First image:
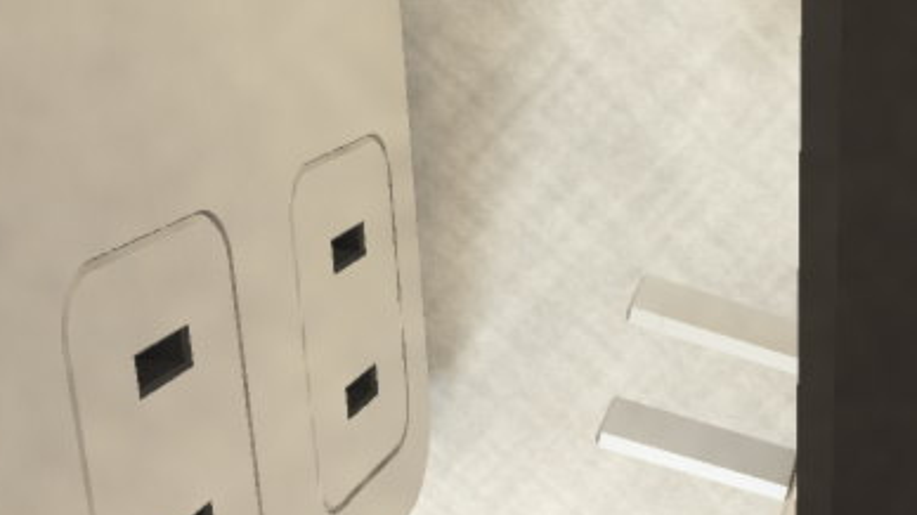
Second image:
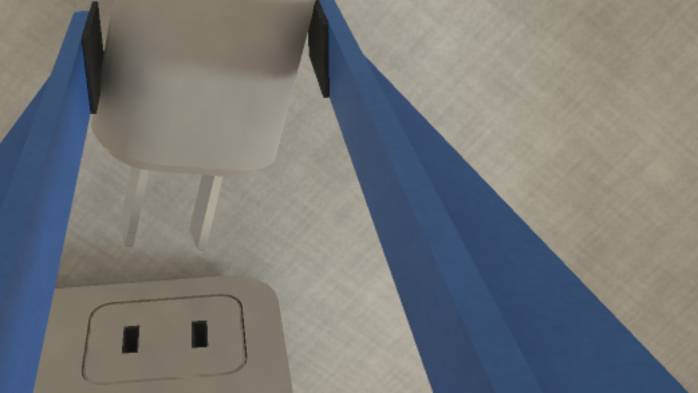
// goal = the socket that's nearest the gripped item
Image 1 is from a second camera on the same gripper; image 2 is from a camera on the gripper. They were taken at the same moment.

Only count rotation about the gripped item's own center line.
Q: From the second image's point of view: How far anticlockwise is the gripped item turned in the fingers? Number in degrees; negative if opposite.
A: 12.6
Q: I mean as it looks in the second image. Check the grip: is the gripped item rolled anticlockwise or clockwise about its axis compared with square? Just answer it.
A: Anticlockwise
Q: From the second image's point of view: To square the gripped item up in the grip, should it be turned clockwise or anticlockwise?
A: Clockwise
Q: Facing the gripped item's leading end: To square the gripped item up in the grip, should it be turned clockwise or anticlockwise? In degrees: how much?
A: Anticlockwise, 12.6°
